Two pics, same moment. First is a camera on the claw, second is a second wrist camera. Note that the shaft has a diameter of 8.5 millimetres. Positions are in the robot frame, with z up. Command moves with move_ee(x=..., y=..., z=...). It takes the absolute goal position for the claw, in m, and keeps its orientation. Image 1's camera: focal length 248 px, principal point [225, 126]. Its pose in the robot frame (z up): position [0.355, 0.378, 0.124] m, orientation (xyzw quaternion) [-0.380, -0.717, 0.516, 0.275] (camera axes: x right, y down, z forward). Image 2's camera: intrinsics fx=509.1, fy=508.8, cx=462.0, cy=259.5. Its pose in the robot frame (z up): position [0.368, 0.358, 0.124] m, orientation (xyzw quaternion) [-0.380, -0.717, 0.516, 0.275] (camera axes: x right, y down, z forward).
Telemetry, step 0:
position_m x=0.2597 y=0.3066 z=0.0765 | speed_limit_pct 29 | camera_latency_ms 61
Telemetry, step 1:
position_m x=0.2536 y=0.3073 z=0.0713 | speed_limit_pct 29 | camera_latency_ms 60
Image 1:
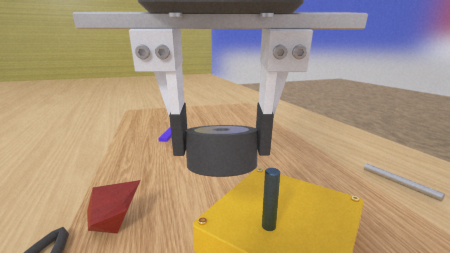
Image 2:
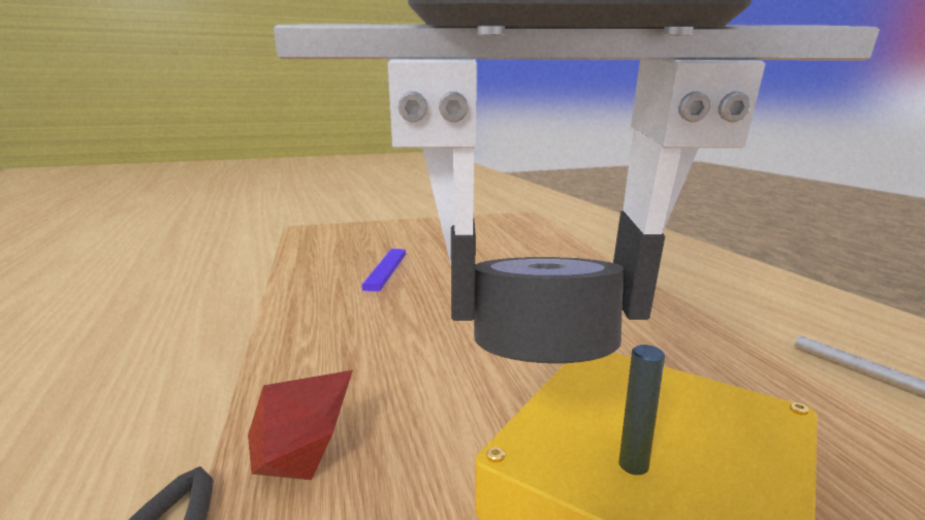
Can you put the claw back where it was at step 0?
move_ee(x=0.2597, y=0.3066, z=0.0765)
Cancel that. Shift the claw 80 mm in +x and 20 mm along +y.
move_ee(x=0.3336, y=0.3273, z=0.0713)
